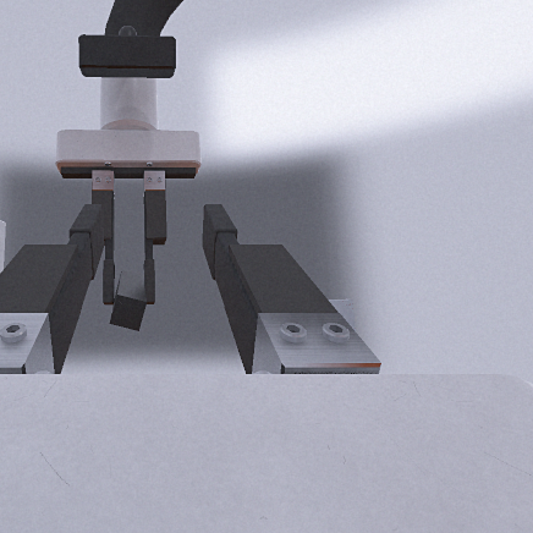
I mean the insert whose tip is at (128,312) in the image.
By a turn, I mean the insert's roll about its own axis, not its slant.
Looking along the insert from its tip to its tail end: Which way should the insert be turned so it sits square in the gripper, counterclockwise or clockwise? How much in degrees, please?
16° counterclockwise
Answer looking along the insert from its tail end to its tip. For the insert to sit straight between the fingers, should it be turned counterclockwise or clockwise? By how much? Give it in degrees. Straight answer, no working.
16° clockwise
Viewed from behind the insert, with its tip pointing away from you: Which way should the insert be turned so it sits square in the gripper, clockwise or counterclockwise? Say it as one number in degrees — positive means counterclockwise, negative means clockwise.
-16
